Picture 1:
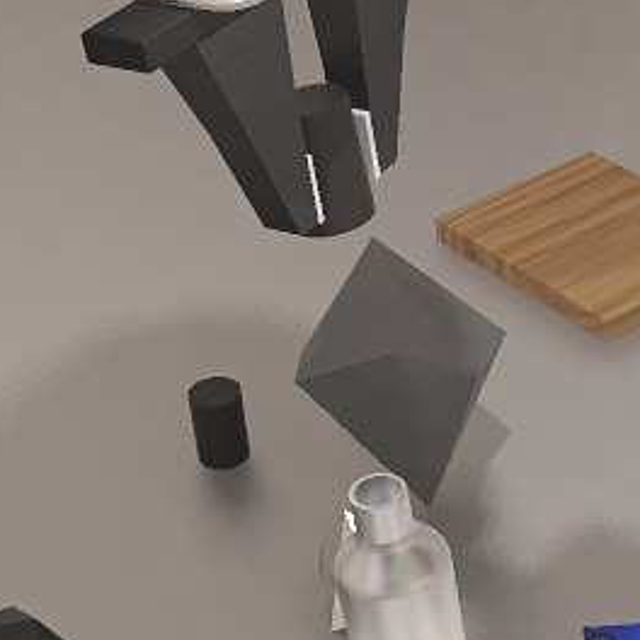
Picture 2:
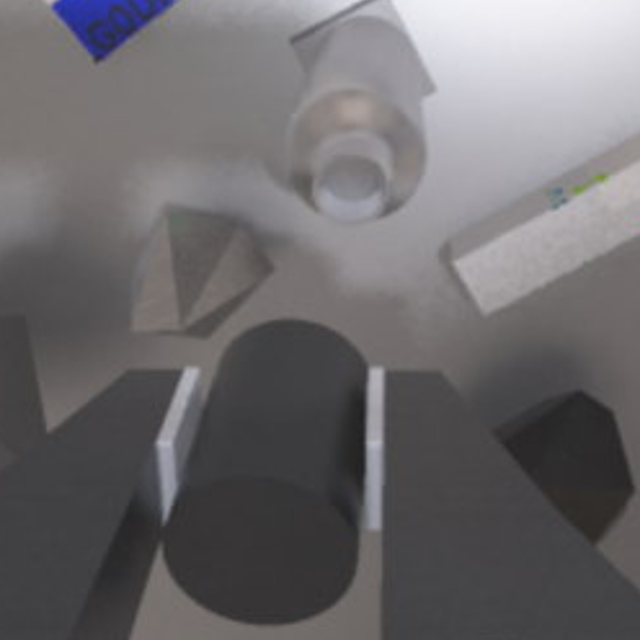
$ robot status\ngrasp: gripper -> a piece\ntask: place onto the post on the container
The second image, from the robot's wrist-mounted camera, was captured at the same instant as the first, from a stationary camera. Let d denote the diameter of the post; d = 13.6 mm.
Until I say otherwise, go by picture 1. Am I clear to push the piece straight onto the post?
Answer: Not yet. Swing the piece's back end 3° right and 6° toward the camera, pivoting on its leading end. Move the piece 2.5 mm left and 2.9 mm toward the camera. Then slide it straight on.
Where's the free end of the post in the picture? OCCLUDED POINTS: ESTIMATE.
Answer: [377, 490]
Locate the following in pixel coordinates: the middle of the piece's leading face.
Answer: [334, 219]
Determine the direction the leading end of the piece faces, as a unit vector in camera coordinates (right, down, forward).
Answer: [0.22, 0.82, 0.53]
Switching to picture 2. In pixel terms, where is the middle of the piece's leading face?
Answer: [294, 385]
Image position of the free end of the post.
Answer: [350, 190]
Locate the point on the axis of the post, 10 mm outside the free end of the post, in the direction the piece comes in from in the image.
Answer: [348, 209]
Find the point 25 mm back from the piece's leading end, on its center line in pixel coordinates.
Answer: [260, 547]
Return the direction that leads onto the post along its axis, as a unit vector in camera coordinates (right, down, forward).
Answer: [0.01, -0.34, 0.94]
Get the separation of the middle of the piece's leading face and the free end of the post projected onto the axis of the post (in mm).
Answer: 68.4 mm
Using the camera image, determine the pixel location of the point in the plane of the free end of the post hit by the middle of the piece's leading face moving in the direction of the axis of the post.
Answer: [328, 190]
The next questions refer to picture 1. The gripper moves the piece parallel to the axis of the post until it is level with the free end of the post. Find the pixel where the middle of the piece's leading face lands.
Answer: [386, 481]
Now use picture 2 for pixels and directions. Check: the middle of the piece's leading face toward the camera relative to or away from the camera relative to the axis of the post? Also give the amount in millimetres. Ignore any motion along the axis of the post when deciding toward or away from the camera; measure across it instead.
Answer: away, 0.7 mm
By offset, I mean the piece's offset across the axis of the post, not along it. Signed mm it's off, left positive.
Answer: 3.8 mm
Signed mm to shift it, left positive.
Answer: -3.8 mm
